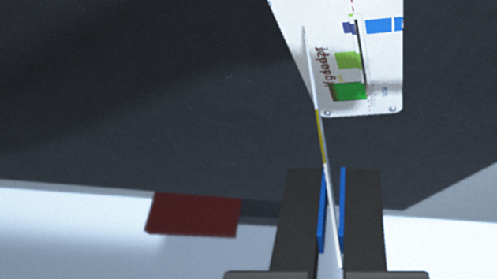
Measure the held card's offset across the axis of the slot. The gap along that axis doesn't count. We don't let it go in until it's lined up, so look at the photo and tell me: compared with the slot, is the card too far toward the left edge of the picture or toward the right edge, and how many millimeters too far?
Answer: Toward the left edge, 23 mm

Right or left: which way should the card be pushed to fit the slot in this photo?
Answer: It should be pushed to the right.

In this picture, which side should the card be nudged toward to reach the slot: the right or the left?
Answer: It should be nudged toward the right.

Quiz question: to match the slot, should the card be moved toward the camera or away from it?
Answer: Toward it

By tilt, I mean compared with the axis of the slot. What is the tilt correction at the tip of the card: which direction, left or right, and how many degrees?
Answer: Right, 10°

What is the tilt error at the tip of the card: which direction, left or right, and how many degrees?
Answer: Left, 10°

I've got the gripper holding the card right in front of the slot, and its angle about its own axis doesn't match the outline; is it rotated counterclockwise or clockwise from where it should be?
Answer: It's rotated 8° clockwise from where it should be.

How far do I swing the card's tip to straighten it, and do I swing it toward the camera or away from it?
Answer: 3°, away from the camera

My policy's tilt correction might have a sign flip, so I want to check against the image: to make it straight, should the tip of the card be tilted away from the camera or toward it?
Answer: The tip should be tilted away from the camera.

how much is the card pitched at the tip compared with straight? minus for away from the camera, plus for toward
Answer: +3°
